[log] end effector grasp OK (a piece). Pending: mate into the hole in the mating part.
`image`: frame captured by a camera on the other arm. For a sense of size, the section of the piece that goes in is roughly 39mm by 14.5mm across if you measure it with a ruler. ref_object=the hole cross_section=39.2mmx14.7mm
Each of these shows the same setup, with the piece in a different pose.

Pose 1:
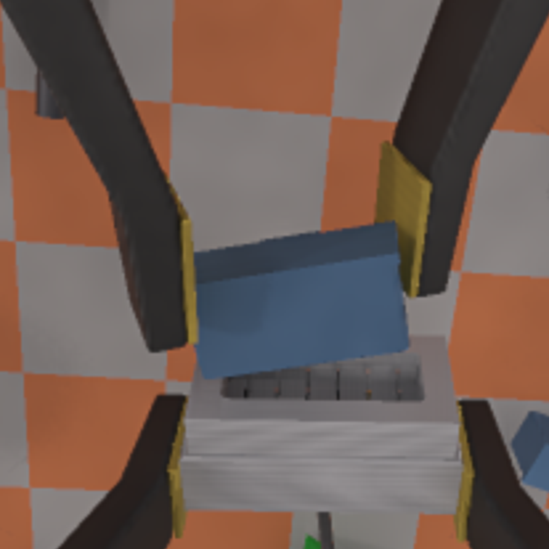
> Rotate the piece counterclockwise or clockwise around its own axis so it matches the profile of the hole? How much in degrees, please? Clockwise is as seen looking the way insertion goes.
0.8° counterclockwise

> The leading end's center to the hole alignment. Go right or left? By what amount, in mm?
3 mm right

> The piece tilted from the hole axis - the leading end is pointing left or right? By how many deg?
11.5° right

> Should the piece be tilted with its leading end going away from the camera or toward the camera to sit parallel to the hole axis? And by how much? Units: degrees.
9.4° away

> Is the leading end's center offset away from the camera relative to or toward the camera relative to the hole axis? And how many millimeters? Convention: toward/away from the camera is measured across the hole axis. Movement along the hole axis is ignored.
1 mm toward

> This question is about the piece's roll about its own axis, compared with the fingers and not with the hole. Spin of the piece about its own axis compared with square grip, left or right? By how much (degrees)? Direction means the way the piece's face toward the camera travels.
24.6° left
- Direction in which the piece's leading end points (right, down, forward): [0.18, 0.88, 0.44]

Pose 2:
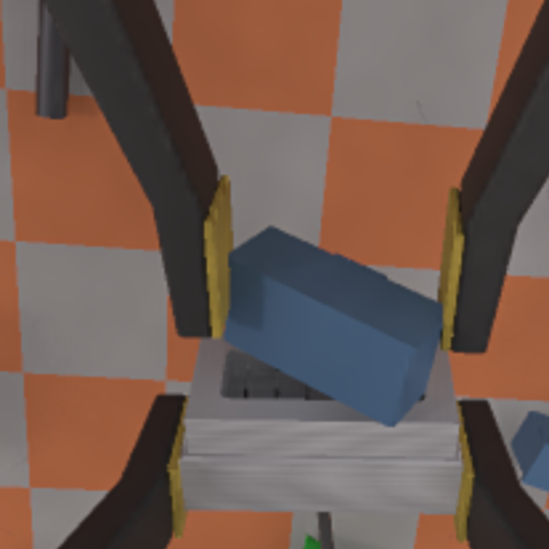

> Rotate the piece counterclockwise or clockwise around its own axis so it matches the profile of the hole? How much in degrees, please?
31.5° counterclockwise

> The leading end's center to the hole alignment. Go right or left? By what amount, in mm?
0 mm

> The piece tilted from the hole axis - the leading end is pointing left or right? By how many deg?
6.9° left

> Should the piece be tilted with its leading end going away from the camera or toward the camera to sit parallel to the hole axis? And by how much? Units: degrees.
0.3° away

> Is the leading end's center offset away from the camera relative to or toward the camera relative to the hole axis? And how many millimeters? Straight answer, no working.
0 mm

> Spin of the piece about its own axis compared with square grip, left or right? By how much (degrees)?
28.0° left
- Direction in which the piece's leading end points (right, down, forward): [-0.14, 0.80, 0.58]

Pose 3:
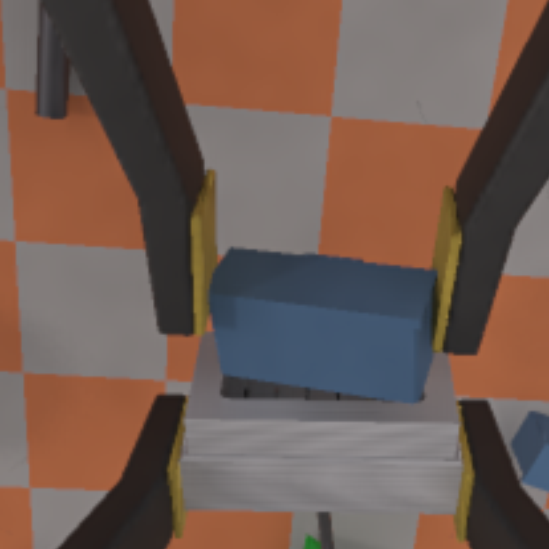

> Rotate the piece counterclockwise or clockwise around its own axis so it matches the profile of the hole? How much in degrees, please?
17.1° counterclockwise

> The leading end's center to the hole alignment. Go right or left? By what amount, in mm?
1 mm left

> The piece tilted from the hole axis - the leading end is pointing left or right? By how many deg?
5.3° right

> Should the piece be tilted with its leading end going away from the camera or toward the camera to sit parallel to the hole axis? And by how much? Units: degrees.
0.1° toward

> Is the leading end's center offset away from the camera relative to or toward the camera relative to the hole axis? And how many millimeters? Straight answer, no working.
2 mm toward

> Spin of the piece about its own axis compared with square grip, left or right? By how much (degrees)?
15.6° left
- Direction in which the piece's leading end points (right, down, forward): [0.07, 0.81, 0.59]

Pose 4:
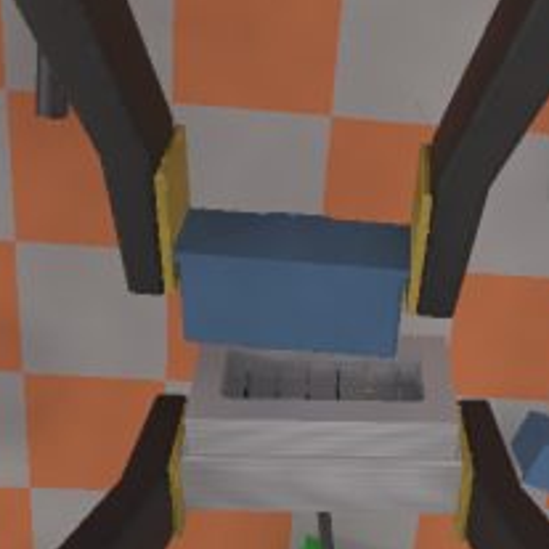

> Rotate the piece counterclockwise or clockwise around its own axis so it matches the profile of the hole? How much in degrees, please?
3.3° counterclockwise

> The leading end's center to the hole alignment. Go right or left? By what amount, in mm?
6 mm right

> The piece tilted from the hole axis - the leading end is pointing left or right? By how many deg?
1.8° left

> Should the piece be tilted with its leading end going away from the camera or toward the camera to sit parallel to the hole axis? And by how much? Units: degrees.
0.2° toward

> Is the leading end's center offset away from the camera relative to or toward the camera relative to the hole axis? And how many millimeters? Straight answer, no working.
0 mm

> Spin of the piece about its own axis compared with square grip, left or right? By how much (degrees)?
0.1° left
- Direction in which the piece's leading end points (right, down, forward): [-0.06, 0.81, 0.59]
